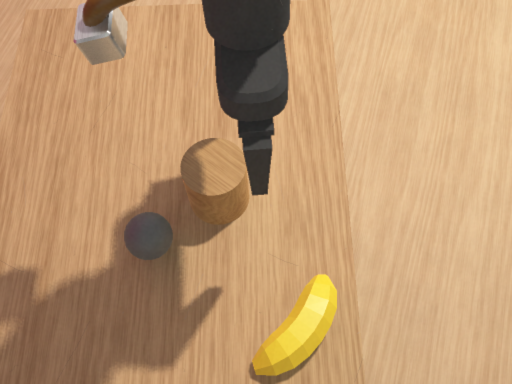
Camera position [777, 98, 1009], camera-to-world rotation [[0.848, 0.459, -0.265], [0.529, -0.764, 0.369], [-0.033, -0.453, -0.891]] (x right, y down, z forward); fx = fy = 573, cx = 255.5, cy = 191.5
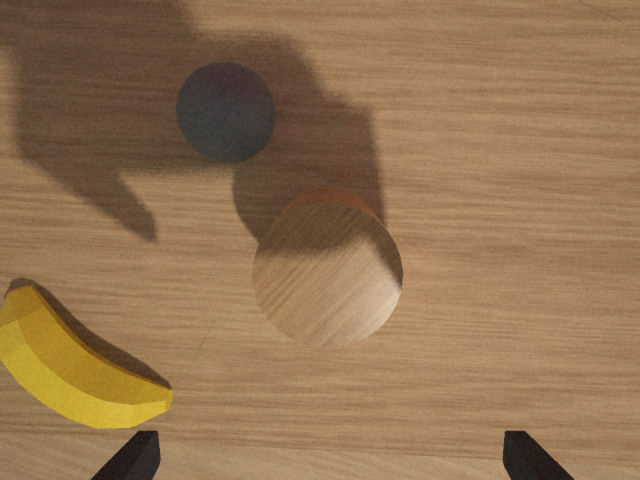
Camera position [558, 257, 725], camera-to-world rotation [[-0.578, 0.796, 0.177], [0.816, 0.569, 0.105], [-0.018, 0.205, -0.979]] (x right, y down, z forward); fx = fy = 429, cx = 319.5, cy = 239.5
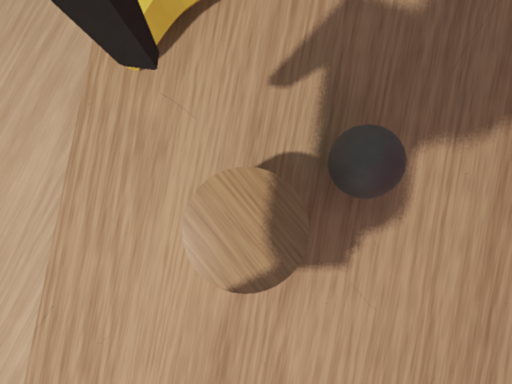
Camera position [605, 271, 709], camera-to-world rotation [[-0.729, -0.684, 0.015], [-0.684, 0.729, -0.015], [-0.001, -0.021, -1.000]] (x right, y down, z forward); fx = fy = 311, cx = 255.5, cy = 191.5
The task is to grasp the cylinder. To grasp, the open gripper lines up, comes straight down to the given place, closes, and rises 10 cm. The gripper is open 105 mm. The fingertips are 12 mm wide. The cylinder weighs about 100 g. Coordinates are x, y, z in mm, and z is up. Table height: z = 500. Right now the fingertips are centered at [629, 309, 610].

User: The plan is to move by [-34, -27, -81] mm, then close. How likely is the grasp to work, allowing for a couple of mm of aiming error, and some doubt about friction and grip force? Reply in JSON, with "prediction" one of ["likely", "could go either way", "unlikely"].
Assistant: {"prediction": "likely"}
